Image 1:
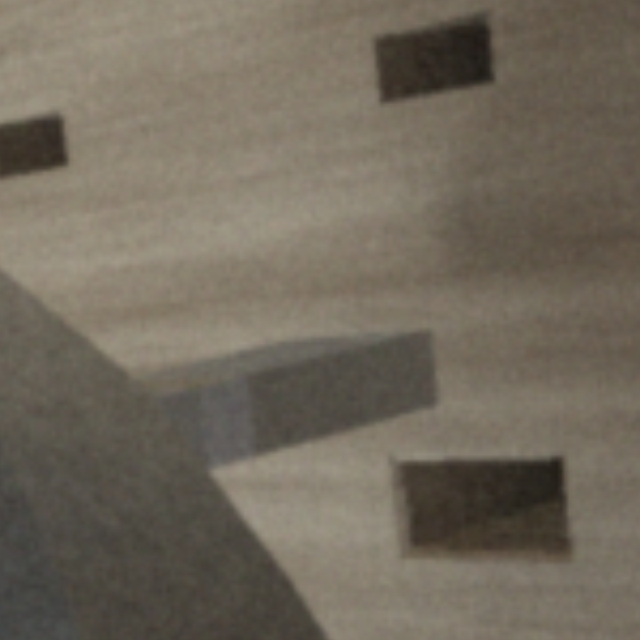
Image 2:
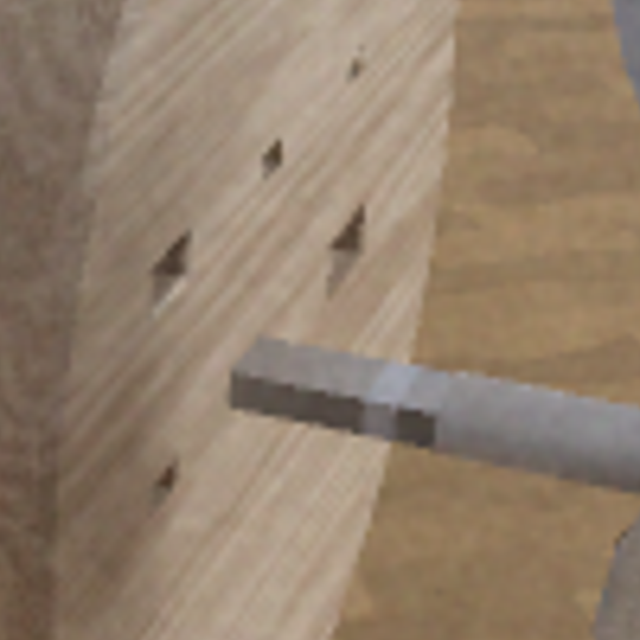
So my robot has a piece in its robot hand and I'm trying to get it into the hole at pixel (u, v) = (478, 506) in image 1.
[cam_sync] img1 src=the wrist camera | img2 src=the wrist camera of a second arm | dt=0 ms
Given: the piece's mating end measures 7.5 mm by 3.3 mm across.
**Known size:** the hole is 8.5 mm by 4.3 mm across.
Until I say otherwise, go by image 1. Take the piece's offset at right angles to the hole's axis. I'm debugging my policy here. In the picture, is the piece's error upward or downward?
Upward
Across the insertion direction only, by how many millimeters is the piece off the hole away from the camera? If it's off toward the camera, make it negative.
-2 mm
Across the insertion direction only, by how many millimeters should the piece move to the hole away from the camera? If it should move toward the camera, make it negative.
+2 mm
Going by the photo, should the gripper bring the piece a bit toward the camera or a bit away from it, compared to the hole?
A bit away from the camera, 2 mm.
